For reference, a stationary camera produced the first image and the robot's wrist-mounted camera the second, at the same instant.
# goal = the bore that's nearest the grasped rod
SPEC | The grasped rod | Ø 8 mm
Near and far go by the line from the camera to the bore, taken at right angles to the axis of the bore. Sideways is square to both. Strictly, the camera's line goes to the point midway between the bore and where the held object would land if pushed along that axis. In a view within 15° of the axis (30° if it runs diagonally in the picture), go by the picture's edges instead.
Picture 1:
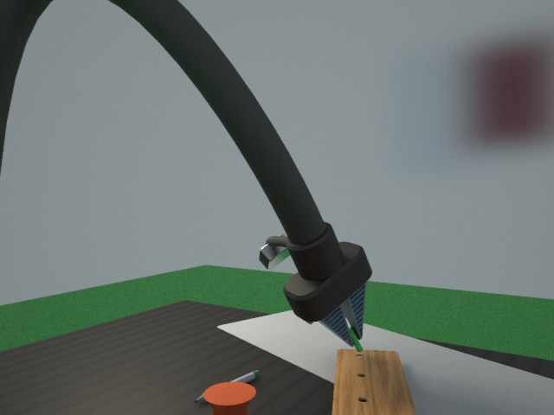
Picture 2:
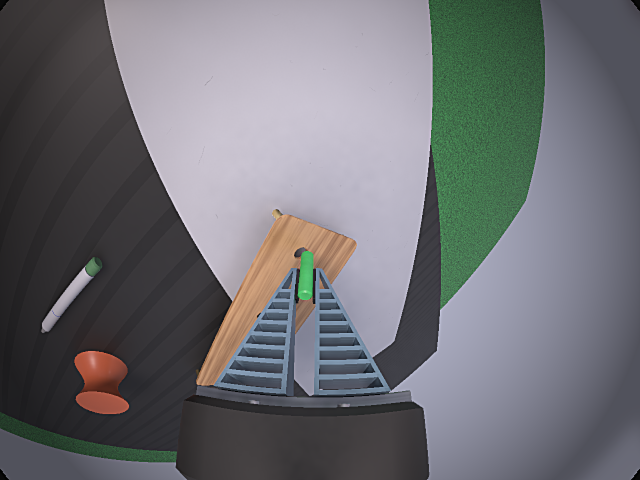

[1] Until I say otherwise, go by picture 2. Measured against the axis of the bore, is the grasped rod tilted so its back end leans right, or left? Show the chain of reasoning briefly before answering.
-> Tip at (307, 255)
30 mm back along its center line: (305, 289)
If it were straight, that would be at (332, 285)
The difference has a component of 23.6 px left
At about 1.79 px/mm, that's 23.6 / 1.79 = 13.2 mm
Its back end leans asin(13.2 / 30) = 26° that way, so its tip points right
Answer: Left

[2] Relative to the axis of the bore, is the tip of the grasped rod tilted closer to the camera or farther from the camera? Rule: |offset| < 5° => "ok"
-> Farther

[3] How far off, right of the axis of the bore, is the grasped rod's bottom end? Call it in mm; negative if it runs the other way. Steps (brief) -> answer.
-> Tip at (307, 255), bore at (300, 253)
Gap along the axis ≈ 5.6 mm
Pushed straight in, it lands at (303, 250)
Its miss has a component of 4.3 px right
Scale that way ≈ 1.52 px/mm
Offset = 4.3 / 1.52 = 2.8 mm
Answer: 2.8
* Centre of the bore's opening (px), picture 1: (360, 355)
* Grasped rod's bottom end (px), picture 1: (360, 350)
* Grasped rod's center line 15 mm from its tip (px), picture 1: (355, 340)
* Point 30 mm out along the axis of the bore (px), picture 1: (359, 331)
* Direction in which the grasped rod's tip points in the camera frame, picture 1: [0.48, 0.85, 0.22]
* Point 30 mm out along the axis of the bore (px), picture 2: (324, 282)
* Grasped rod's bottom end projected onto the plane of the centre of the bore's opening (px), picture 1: (360, 354)
